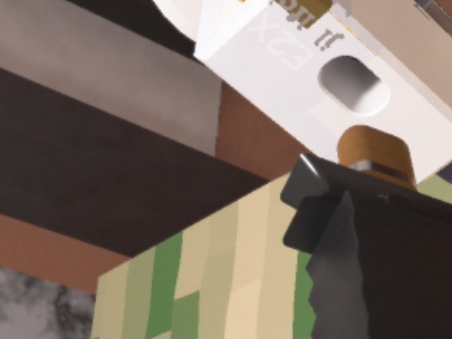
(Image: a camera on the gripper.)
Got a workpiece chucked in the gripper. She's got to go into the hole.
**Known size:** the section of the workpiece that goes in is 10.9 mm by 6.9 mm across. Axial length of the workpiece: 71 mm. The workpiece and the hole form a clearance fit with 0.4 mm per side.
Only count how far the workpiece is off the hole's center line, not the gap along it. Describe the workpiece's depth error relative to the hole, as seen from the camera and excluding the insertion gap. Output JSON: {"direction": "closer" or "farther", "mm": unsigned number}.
{"direction": "closer", "mm": 2.7}
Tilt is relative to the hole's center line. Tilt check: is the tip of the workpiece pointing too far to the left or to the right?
left
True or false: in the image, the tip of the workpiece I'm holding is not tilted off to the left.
False
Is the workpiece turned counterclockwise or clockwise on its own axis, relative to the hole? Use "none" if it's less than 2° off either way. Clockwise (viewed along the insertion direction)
Counterclockwise
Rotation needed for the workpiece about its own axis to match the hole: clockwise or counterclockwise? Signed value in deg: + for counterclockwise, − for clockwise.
-21
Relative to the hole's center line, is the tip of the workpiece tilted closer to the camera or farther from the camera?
Farther
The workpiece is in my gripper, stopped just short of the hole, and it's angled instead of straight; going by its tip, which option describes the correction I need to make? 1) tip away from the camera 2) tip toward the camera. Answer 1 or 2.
2
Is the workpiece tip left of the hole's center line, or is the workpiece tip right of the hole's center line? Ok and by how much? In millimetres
Right, 2.8 mm
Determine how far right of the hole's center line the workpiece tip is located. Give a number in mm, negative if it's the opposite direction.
2.8
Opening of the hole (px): (354, 86)
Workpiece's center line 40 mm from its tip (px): (402, 323)
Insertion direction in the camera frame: [-0.03, -0.74, 0.67]
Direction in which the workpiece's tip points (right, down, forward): [-0.11, -0.67, 0.73]
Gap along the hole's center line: 19.7 mm
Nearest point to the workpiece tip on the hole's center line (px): (354, 163)
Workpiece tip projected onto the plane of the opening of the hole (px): (371, 72)
